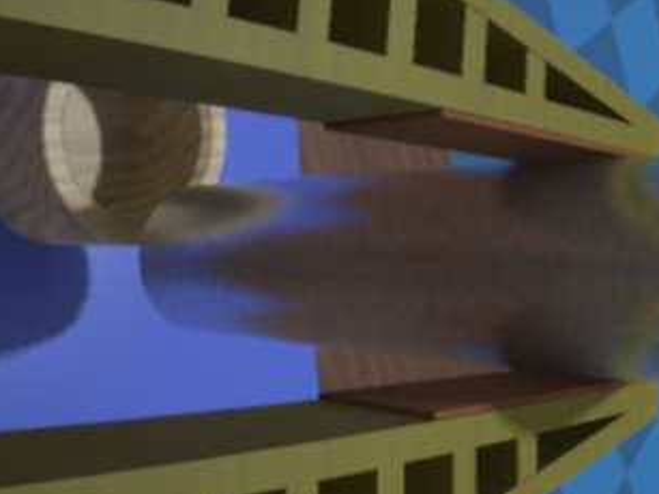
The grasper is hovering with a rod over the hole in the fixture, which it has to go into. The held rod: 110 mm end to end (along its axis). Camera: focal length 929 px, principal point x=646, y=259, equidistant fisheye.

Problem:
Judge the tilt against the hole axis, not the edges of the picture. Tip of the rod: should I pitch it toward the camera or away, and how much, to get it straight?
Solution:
Toward, 4°

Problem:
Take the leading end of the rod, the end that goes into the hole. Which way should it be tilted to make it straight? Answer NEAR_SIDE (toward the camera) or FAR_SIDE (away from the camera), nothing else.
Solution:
NEAR_SIDE

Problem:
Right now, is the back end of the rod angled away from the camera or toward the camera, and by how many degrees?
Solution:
Toward the camera, 4 degrees

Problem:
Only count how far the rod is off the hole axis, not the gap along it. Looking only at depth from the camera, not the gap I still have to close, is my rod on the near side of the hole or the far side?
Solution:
It's on the far side.

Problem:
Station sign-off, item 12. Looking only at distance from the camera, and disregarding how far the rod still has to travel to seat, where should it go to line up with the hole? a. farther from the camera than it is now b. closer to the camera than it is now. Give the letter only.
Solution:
b

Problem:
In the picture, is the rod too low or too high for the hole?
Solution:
It's too low in the picture.
